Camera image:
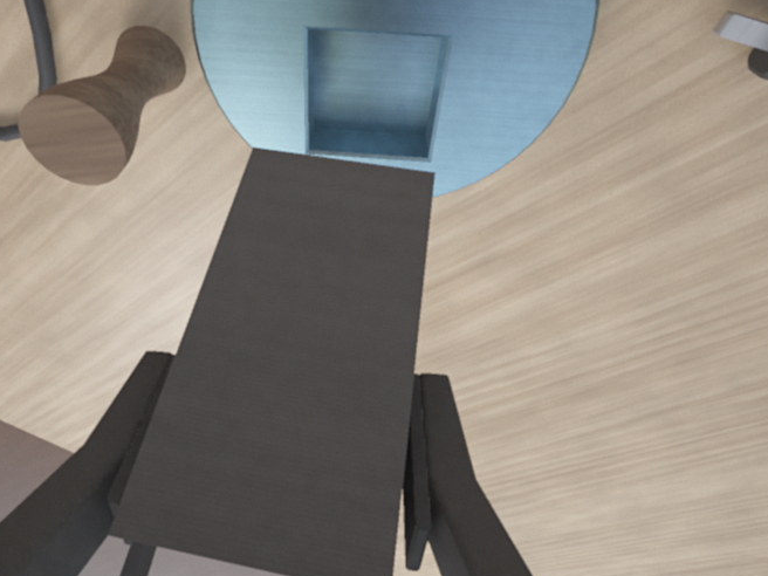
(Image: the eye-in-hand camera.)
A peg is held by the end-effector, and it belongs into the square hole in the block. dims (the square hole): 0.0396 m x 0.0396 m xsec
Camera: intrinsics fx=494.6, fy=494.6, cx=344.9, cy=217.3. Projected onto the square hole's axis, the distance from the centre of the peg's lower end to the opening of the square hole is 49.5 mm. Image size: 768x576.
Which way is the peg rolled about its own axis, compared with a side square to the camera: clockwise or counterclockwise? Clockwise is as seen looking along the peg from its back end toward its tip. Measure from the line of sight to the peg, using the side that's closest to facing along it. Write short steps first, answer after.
Across its tip, its midline runs from (265, 199) to (422, 223)
Square to the camera, that would run from (264, 193) to (421, 228)
So it's rolled about 7° counterclockwise
=> Counterclockwise
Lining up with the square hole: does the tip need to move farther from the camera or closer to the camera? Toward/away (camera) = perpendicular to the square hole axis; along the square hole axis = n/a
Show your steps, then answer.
Tip at (342, 211), square hole at (372, 100)
Gap along the axis ≈ 49.5 mm
Pushed straight in, it lands at (354, 111)
Its miss has a component of 12.2 px farther from the camera
Scale that way ≈ 3.0 px/mm
Offset = 12.2 / 3.0 = 4.1 mm
=> Closer
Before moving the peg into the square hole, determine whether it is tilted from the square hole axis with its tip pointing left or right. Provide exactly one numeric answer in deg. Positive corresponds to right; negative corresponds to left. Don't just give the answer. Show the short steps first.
Tip at (342, 211)
50 mm back along its center line: (291, 441)
If it were straight, that would be at (319, 414)
The difference has a component of 29.7 px left
At about 6.04 px/mm, that's 29.7 / 6.04 = 4.9 mm
Its back end leans asin(4.9 / 50) = 6° that way, so its tip points right
=> 6
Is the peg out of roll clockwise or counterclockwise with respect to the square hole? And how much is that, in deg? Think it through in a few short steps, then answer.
Across its tip, its midline runs from (265, 199) to (422, 223)
Matched to the square hole, that would run from (265, 199) to (422, 223)
So it's rolled about 0°
=> 0°
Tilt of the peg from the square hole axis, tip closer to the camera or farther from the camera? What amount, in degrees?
Closer, 18°
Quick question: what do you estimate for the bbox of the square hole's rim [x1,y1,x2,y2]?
[306, 30, 449, 159]
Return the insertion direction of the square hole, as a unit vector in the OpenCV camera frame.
[0.07, -0.63, 0.77]
